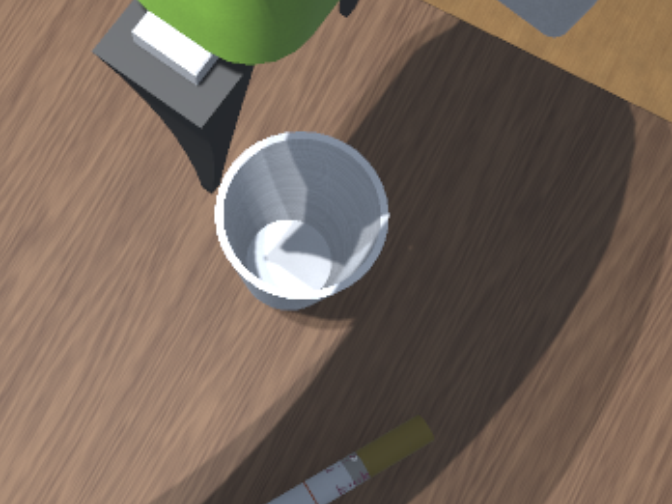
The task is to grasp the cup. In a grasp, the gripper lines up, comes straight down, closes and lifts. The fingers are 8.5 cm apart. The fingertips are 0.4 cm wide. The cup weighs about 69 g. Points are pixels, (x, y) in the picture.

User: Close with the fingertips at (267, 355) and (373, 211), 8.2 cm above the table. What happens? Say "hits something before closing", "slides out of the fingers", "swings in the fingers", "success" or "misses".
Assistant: hits something before closing
